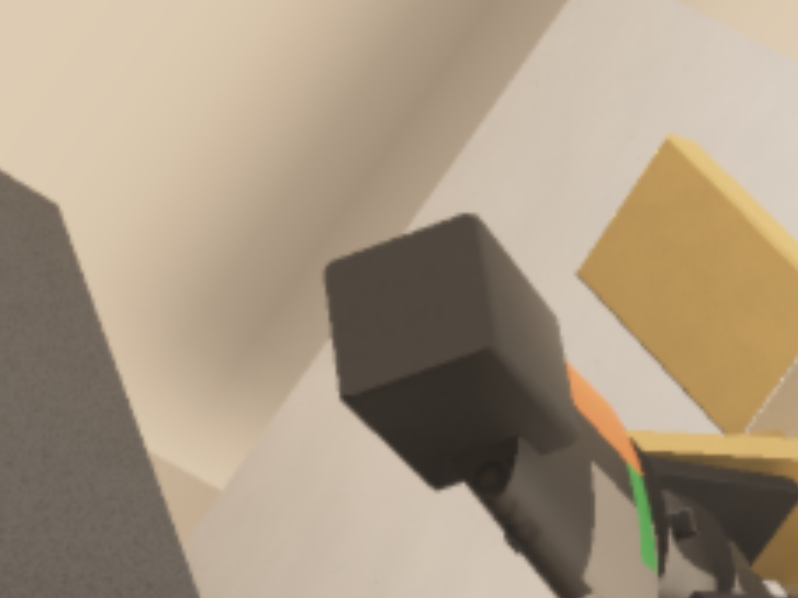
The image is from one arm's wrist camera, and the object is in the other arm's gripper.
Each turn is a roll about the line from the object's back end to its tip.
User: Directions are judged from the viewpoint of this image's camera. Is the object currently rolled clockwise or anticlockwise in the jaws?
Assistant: Clockwise
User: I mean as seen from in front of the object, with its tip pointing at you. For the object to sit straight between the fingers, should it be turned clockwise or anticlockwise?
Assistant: Anticlockwise
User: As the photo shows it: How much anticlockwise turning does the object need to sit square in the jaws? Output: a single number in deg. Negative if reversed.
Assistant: 25.4
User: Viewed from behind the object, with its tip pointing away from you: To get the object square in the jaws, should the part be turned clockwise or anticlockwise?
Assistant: Clockwise
